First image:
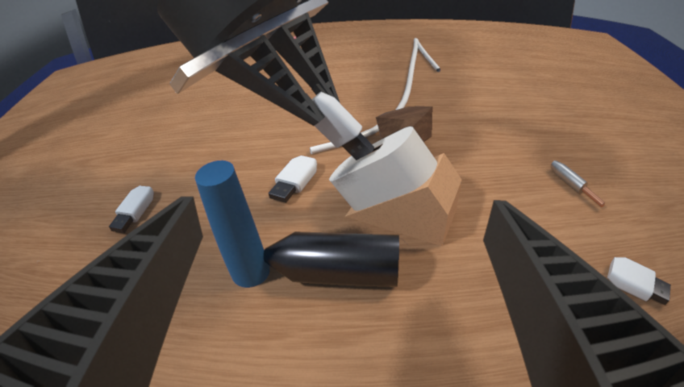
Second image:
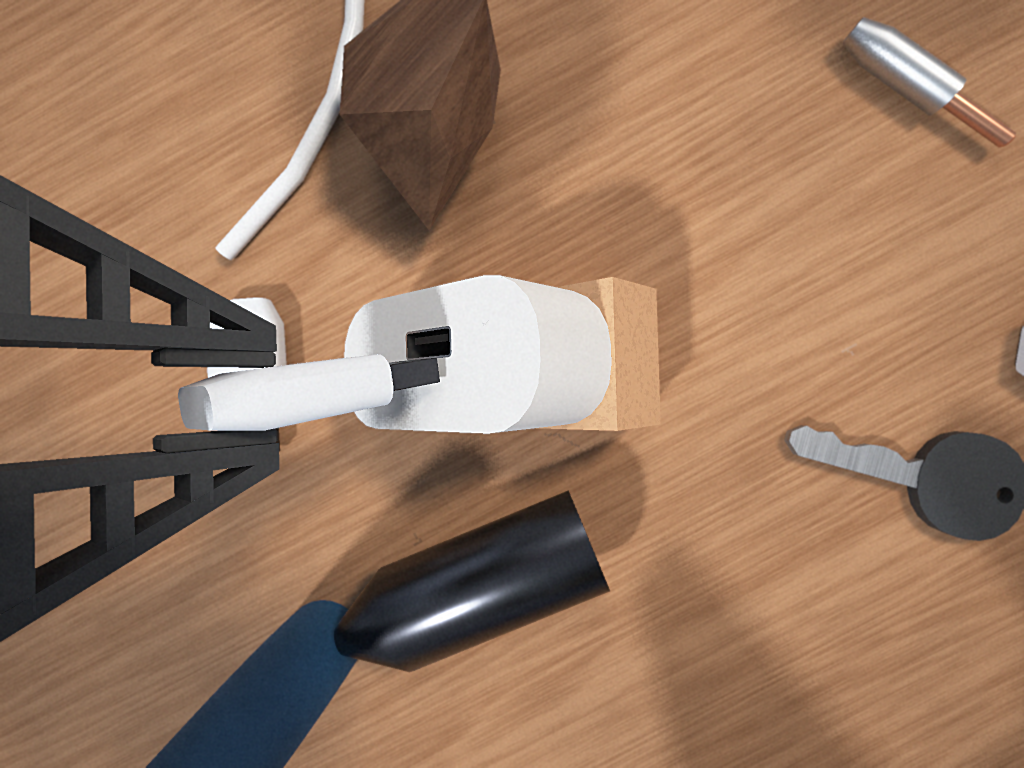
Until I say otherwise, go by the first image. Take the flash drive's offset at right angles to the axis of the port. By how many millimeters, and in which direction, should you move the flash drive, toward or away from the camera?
3.5 mm away from the camera
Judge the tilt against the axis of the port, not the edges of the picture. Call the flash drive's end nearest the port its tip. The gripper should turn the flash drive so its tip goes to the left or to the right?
So the tip goes to the left.
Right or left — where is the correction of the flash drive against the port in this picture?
Right
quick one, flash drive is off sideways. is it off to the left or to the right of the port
to the left
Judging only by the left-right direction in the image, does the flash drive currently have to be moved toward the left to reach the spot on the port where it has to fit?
No
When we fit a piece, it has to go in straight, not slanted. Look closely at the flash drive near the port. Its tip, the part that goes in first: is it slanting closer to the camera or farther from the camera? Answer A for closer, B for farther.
B
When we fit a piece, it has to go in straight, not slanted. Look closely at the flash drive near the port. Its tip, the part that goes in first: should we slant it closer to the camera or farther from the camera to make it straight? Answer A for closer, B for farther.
A
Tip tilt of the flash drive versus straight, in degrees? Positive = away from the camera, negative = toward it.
+5°
